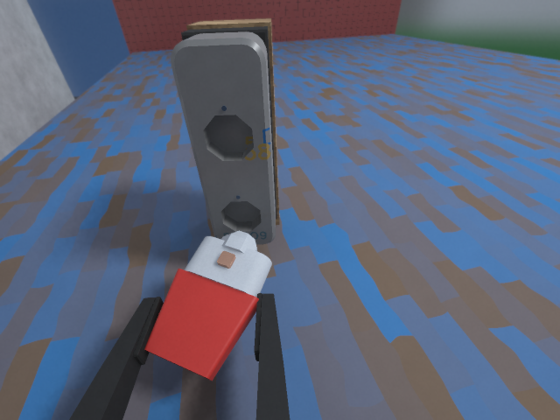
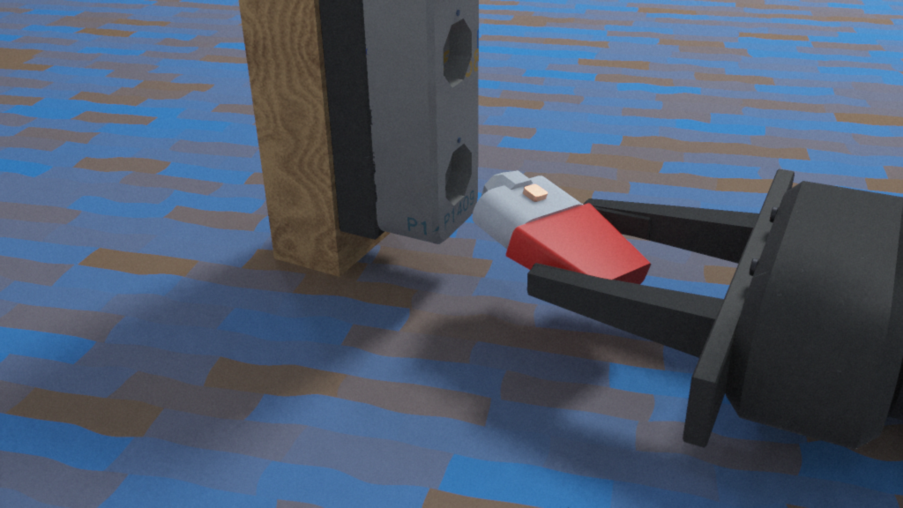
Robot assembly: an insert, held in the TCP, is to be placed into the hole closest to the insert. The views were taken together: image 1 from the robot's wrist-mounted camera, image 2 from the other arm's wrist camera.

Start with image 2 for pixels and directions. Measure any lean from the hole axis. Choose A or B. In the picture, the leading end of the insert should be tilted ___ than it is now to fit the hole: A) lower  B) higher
A
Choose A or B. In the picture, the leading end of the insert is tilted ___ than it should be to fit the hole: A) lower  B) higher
B
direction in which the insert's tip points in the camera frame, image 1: [0.34, -0.74, 0.58]
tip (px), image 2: [494, 187]
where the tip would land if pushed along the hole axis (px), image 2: [461, 180]
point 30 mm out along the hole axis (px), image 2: [538, 191]
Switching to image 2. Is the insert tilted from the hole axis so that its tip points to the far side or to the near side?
far side
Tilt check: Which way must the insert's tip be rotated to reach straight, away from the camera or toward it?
The tip must be rotated 14° toward the camera.
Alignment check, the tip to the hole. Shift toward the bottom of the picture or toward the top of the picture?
up
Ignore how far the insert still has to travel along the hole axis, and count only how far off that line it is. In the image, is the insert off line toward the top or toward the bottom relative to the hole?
Toward the bottom
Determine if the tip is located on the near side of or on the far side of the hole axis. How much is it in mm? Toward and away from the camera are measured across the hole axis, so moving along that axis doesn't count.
far side, 4 mm
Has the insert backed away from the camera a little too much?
Yes
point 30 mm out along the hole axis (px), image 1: [235, 260]
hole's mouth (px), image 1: [241, 217]
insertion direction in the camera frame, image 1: [-0.02, -0.62, 0.78]
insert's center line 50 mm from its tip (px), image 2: [599, 267]
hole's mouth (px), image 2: [458, 174]
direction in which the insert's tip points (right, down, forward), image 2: [-0.65, -0.55, 0.53]
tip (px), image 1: [244, 238]
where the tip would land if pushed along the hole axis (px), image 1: [246, 221]
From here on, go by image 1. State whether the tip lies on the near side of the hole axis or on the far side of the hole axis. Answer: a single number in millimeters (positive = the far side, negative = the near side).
3
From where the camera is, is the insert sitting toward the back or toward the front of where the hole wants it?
back
